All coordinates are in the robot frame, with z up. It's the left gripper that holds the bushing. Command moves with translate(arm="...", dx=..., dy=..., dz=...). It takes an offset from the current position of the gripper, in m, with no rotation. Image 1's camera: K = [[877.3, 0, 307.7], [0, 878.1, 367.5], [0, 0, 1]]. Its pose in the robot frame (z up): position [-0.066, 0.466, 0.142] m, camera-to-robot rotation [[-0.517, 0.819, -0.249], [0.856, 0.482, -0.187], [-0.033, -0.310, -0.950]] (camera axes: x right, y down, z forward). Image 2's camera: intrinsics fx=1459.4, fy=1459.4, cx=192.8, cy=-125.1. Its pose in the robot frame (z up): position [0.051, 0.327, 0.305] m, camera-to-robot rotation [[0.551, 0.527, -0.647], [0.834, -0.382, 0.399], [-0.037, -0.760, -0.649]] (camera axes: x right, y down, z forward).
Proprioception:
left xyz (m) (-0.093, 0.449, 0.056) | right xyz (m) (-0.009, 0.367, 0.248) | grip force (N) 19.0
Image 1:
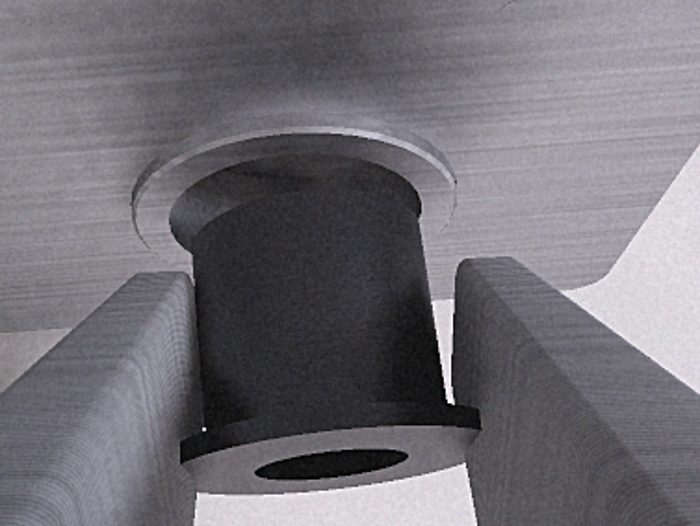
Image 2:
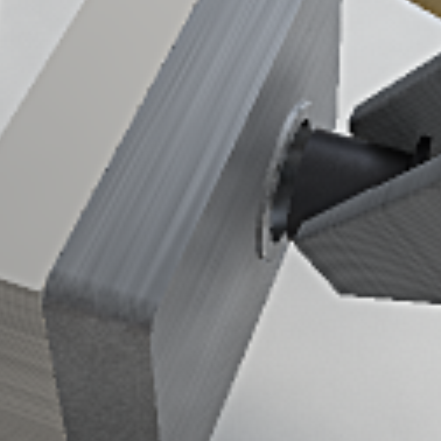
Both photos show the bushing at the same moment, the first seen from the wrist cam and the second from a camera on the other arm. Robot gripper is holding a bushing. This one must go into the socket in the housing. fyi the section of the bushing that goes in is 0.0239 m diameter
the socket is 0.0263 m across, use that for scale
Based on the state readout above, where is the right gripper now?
(-0.009, 0.367, 0.248)

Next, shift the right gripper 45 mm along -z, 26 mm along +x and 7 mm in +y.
translate(arm="right", dx=0.026, dy=0.007, dz=-0.045)
